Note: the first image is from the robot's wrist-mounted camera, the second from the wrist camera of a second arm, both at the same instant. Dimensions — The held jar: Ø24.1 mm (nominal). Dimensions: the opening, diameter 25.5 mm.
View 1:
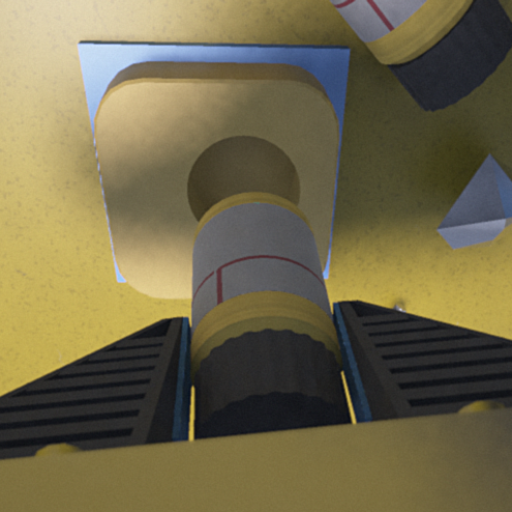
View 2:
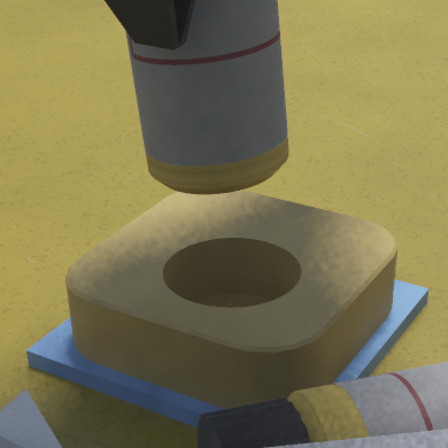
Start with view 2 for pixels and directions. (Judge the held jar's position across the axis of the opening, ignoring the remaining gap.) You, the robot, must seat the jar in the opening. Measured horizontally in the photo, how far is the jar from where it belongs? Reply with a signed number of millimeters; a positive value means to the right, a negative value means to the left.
-1.8 mm

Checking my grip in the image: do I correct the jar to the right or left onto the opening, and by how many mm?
Right, 1.8 mm

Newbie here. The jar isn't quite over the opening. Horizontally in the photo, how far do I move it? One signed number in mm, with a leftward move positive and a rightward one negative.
-1.8 mm

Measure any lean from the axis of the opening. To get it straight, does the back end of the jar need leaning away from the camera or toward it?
Toward the camera

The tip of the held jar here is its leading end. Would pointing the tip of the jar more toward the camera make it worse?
Yes

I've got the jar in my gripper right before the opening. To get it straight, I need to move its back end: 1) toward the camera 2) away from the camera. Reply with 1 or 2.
1

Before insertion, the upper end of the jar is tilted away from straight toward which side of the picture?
Left

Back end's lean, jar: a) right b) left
b
